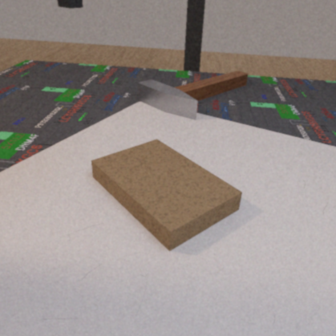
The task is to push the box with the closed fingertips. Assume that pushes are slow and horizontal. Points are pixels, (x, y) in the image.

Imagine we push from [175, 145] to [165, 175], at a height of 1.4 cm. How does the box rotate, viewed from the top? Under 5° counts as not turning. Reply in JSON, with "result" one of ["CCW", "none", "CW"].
{"result": "CCW"}
